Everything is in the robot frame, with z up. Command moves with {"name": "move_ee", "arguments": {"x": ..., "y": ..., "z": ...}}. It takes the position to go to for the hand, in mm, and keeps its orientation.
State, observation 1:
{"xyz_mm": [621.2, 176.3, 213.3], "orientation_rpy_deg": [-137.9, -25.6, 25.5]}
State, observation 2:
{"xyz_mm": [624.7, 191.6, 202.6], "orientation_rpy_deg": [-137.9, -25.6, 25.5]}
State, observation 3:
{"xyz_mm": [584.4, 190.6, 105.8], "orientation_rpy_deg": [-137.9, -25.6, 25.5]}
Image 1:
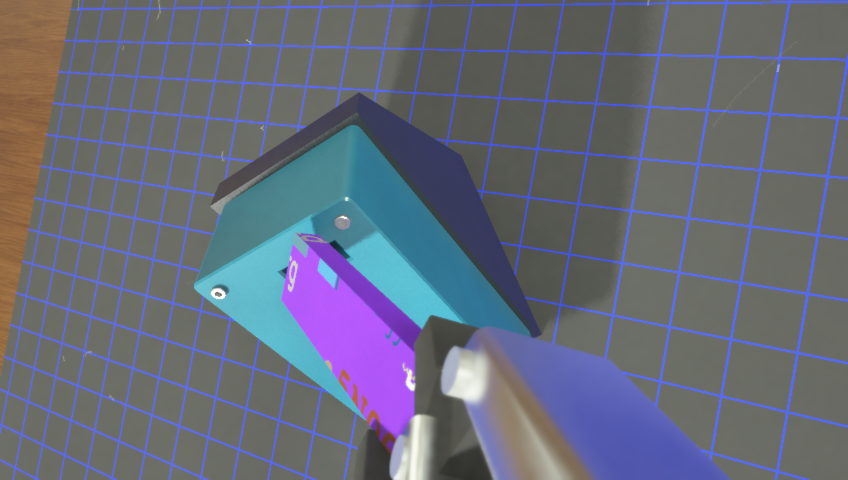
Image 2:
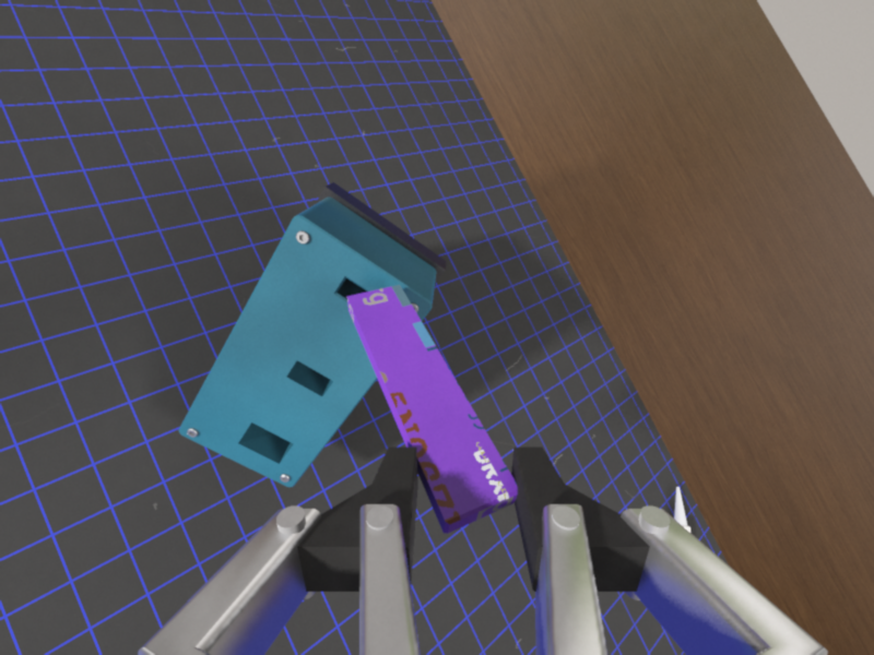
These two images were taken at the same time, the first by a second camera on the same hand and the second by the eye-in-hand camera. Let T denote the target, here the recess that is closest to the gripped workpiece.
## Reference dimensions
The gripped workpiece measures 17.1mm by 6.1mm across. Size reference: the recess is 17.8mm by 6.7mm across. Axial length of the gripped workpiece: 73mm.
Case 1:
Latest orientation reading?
[-137.9, -25.6, 25.5]

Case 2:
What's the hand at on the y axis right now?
190.6 mm
